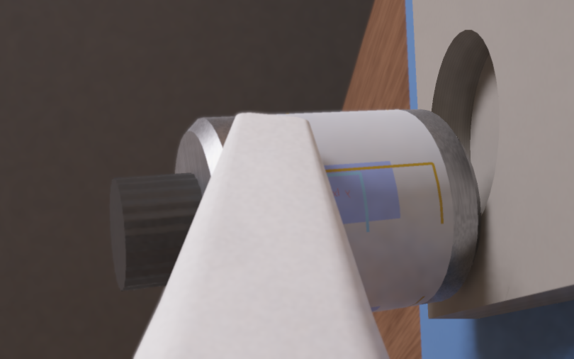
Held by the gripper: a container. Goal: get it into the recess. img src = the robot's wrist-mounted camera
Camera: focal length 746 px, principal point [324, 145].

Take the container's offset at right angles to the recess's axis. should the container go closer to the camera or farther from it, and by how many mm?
closer to the camera, 2.3 mm

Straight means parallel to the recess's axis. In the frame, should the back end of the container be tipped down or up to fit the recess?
up

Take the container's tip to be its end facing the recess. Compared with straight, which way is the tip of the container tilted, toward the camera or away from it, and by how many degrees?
Away from the camera, 13.9°

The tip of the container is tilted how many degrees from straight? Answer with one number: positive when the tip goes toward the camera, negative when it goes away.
-13.9°

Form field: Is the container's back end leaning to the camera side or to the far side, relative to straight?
The back end leans 13.9° to the camera side.

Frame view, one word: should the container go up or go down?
up
